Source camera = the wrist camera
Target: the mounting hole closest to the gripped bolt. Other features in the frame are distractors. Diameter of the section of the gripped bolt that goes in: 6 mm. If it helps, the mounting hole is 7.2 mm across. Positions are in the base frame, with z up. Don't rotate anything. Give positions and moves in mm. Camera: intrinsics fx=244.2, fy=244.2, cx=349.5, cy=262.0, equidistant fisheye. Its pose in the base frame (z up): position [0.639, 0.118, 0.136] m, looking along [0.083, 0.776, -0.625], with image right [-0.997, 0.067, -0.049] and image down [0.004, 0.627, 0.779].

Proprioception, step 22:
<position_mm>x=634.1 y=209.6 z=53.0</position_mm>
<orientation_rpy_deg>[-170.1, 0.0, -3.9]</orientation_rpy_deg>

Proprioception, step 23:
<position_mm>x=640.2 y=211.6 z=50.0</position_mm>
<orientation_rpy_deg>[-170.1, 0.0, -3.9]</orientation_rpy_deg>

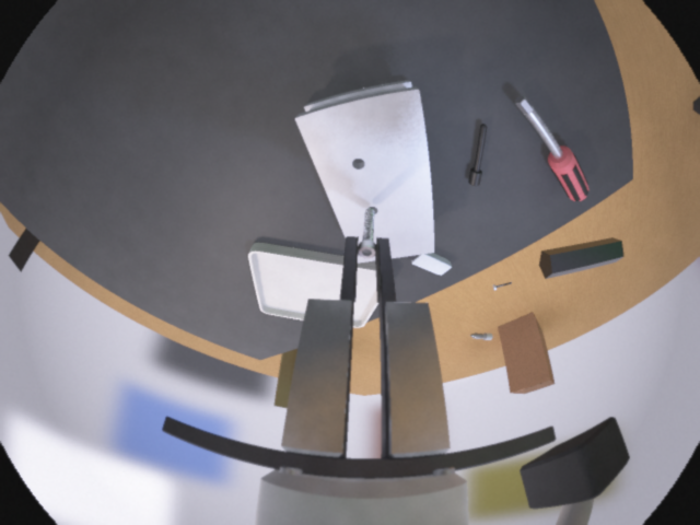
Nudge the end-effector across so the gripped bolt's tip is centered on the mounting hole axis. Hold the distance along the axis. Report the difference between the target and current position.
x=-1.6 y=3.1 z=0.0
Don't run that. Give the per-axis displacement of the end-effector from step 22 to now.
x=6.1 y=2.0 z=-3.0
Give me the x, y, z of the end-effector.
x=640.2 y=211.6 z=50.0
